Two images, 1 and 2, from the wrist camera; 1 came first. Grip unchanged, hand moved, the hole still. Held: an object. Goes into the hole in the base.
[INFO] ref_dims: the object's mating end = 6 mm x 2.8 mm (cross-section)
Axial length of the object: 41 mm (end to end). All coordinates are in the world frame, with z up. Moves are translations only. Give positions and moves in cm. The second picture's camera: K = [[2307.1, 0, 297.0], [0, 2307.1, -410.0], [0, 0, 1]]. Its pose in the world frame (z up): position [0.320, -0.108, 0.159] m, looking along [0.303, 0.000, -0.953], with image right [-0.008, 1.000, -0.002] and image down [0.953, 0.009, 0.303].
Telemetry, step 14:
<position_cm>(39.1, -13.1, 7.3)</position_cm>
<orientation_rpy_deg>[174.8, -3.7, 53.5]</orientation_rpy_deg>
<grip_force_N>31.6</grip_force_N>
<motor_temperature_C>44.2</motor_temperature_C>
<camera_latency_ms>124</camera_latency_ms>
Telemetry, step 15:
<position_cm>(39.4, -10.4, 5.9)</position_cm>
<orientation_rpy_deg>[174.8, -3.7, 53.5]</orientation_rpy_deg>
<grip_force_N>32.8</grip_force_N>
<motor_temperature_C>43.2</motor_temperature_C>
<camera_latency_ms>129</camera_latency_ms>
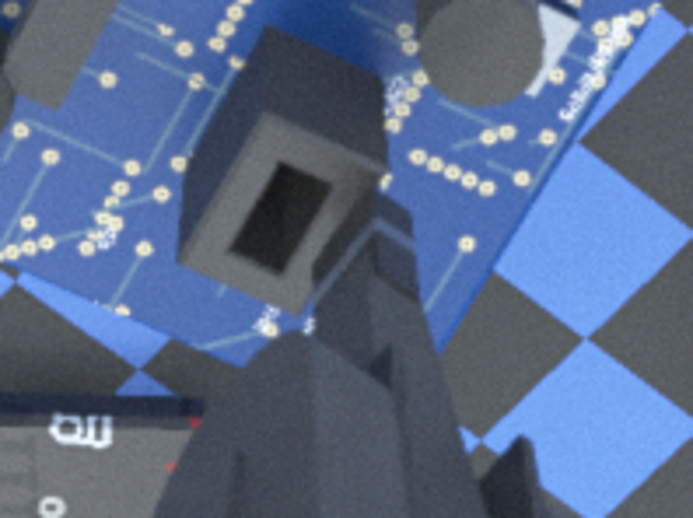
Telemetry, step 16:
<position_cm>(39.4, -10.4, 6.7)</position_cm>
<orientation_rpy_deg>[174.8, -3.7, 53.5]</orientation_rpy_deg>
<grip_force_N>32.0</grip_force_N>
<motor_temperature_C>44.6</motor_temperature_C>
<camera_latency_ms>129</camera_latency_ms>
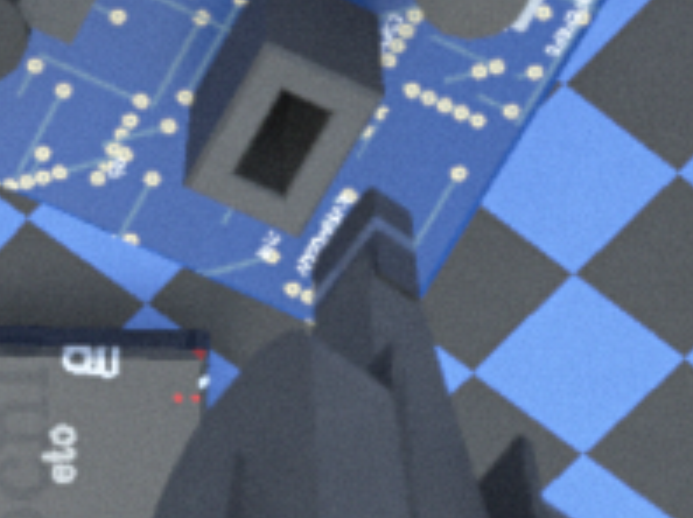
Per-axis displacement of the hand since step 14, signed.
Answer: (0.3, 2.7, -0.6)
